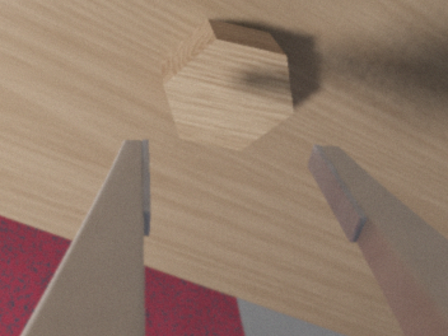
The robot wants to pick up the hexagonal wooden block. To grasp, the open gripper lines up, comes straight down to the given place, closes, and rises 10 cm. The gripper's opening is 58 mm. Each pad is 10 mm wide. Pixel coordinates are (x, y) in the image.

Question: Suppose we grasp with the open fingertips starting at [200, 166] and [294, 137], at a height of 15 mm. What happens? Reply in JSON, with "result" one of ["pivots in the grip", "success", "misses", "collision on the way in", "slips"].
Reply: {"result": "misses"}
